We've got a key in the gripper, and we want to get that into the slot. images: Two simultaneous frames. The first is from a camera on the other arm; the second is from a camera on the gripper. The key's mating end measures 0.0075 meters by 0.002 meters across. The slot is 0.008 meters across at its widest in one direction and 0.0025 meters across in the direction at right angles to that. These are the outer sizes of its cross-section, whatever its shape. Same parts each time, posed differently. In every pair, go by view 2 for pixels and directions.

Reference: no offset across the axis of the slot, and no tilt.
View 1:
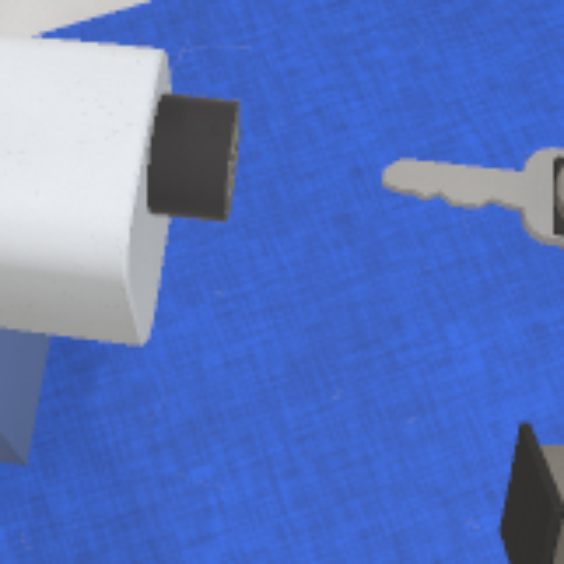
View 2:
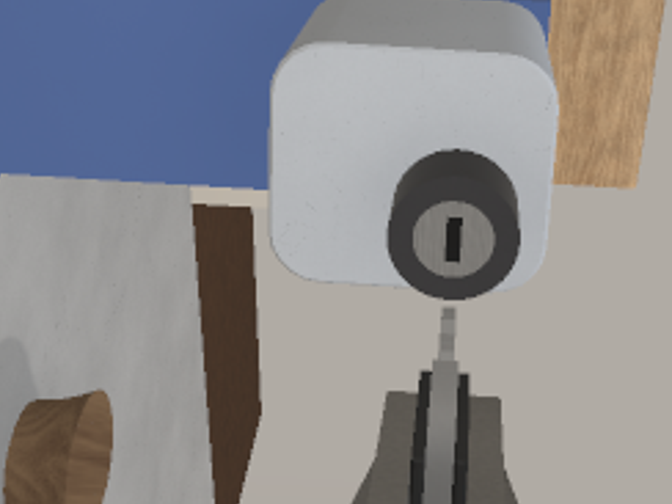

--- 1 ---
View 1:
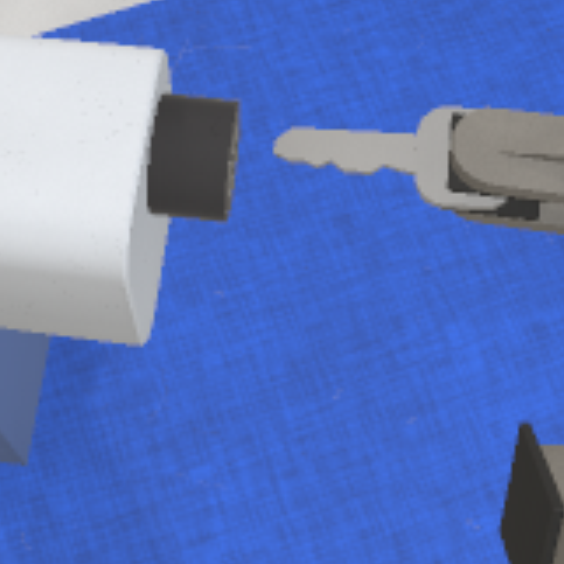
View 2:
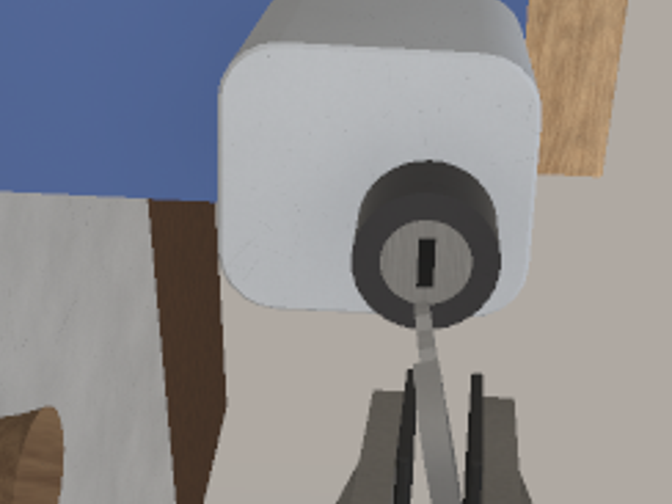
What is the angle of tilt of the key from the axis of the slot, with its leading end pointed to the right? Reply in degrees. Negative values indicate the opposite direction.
-4

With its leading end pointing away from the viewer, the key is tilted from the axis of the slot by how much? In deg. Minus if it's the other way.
-1

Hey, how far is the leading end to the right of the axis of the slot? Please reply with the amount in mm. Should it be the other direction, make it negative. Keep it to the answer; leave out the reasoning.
-0.3
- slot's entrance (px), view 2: [426, 262]
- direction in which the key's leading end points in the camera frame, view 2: [-0.10, -0.33, 0.94]

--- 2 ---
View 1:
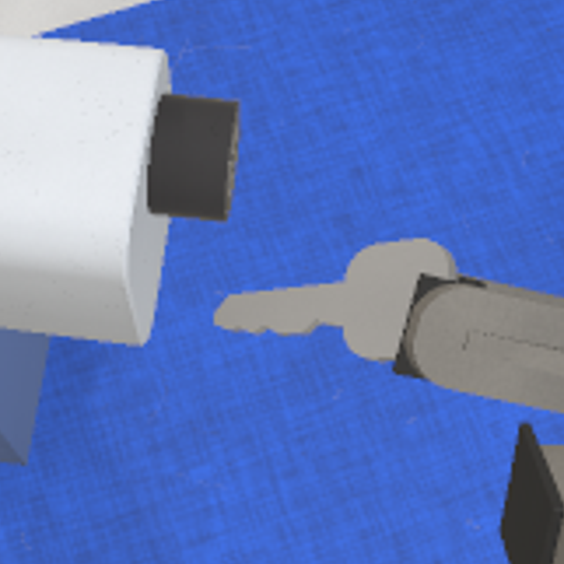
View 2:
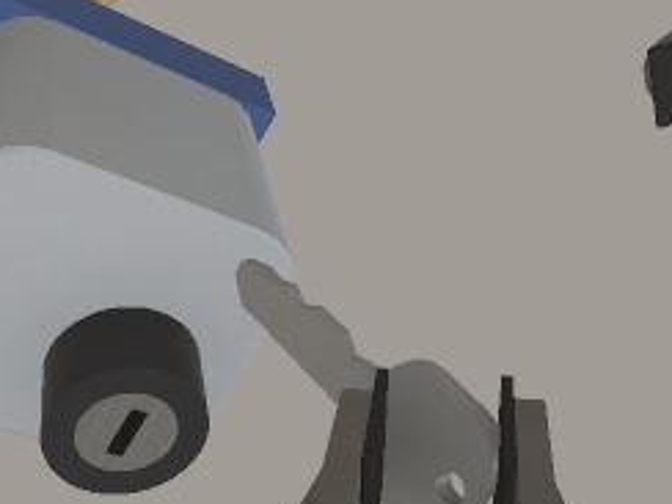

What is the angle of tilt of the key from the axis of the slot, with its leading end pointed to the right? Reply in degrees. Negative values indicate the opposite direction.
-29

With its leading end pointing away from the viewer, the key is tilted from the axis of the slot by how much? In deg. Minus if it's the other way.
-19

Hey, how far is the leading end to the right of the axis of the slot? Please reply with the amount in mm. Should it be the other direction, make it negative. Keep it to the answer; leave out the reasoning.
17.6
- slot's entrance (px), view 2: [126, 432]
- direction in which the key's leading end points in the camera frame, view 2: [-0.70, -0.57, 0.44]

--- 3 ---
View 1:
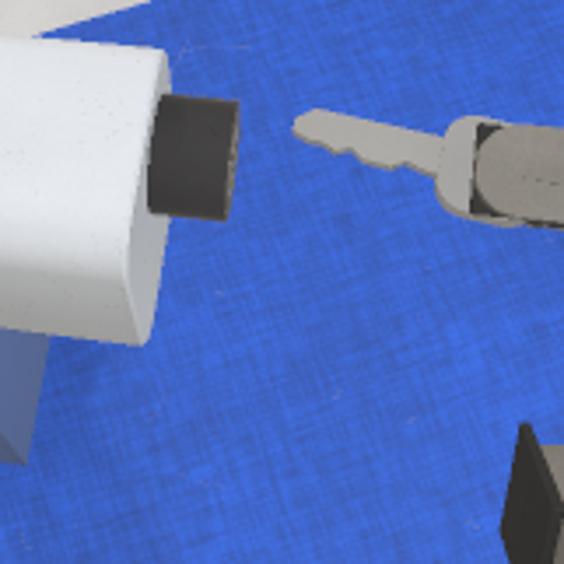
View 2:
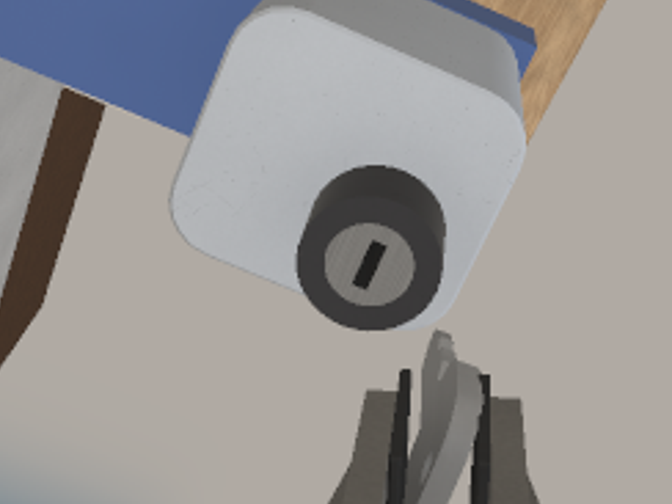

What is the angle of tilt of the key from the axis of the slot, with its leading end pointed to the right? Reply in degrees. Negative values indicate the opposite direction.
-1

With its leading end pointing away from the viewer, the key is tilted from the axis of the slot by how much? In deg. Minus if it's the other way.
7

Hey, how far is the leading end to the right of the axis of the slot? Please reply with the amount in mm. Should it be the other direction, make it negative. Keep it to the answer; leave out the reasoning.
11.6
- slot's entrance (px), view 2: [369, 265]
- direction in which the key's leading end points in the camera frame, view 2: [-0.03, -0.19, 0.98]
